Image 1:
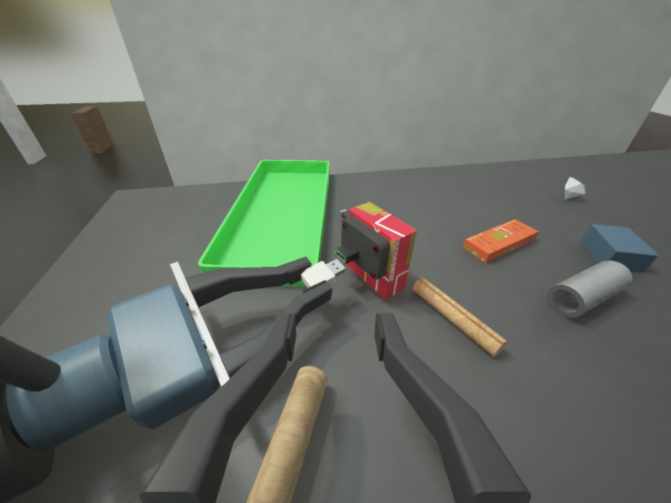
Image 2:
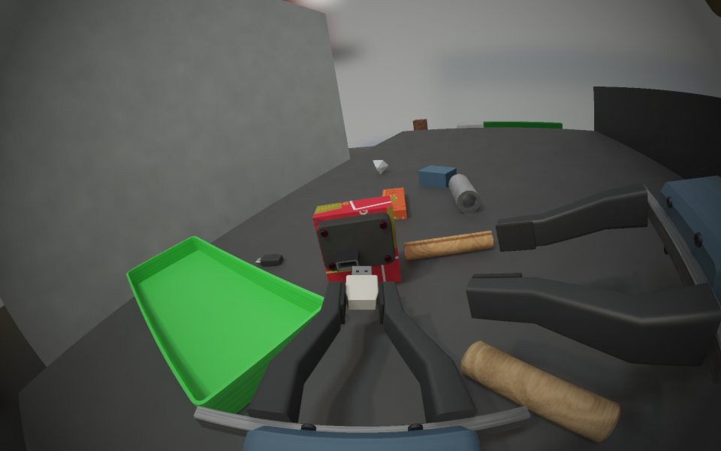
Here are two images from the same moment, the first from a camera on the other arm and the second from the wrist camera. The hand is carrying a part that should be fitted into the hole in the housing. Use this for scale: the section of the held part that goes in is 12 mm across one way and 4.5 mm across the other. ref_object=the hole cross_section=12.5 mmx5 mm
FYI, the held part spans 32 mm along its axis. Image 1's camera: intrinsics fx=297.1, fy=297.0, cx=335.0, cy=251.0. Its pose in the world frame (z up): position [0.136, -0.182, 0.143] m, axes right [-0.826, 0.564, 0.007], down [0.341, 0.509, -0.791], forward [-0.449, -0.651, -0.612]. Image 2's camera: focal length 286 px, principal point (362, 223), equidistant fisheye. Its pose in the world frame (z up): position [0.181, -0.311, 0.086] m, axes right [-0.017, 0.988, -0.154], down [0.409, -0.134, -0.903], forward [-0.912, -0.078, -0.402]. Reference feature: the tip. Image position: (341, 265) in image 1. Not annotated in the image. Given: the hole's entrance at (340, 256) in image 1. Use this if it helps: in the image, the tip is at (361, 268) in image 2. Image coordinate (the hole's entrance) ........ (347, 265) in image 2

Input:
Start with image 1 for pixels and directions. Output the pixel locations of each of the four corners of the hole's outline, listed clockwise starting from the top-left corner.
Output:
(335, 250), (344, 257), (344, 262), (335, 254)
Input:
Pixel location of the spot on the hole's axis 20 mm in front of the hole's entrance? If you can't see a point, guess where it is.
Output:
(320, 265)
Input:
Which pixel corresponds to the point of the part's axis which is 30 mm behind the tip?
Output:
(309, 282)
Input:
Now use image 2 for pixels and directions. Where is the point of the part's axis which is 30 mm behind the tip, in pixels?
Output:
(362, 301)
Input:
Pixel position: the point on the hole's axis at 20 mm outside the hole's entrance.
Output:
(346, 283)
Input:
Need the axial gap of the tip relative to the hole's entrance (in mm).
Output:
6.1 mm
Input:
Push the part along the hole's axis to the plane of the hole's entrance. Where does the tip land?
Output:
(361, 263)
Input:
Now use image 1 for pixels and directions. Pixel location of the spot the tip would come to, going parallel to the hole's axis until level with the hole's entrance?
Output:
(347, 262)
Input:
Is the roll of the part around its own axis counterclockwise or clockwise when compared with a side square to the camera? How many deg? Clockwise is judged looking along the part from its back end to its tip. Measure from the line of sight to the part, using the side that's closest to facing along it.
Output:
Unclear from this view: probably between 5 degrees counterclockwise and 37 degrees counterclockwise. I'd look again from closer, or from another side.
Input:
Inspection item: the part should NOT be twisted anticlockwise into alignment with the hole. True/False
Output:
False
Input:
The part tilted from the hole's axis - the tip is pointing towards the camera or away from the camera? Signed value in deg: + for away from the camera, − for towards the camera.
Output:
-4
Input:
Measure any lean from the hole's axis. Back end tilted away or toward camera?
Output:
away
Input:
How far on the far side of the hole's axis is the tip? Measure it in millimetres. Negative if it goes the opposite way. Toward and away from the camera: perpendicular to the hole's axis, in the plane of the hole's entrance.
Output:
-6.6
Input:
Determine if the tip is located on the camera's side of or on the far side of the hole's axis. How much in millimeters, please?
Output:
camera's side, 6.6 mm
